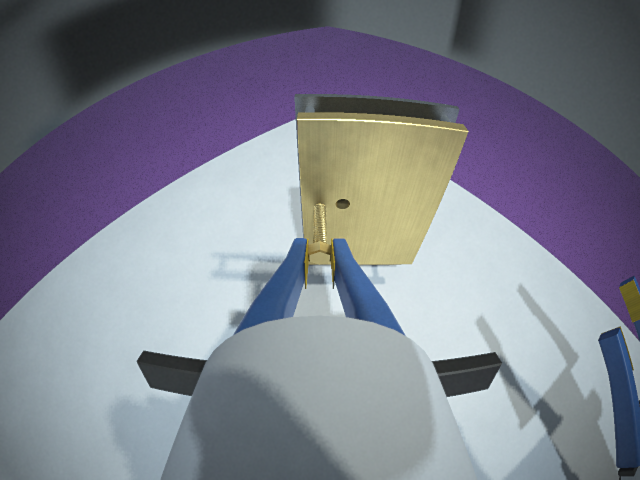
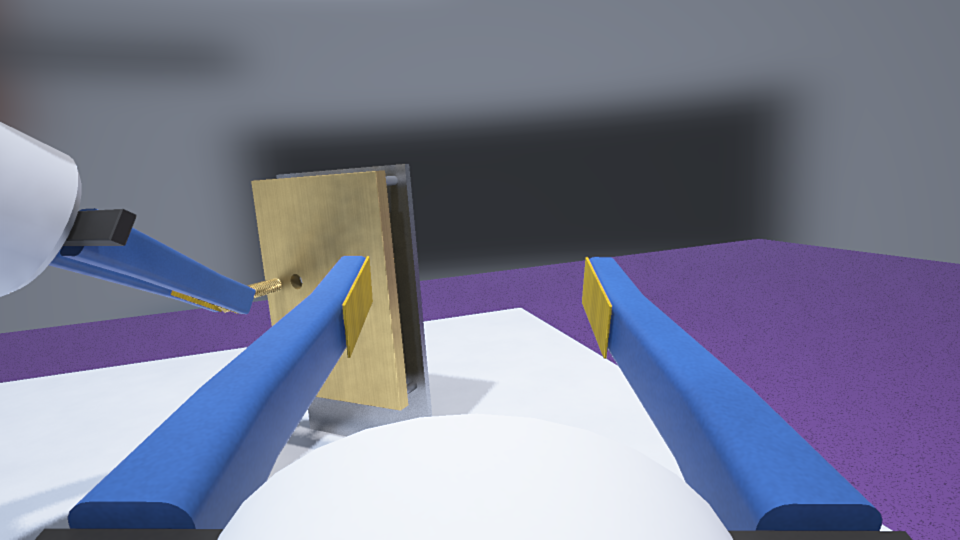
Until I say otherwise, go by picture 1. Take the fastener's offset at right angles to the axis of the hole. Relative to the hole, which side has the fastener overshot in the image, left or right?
Left
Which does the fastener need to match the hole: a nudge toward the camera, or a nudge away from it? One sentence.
It needs a nudge toward the camera.
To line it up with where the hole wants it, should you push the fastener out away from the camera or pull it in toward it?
Pull in
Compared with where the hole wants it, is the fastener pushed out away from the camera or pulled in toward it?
Pushed out
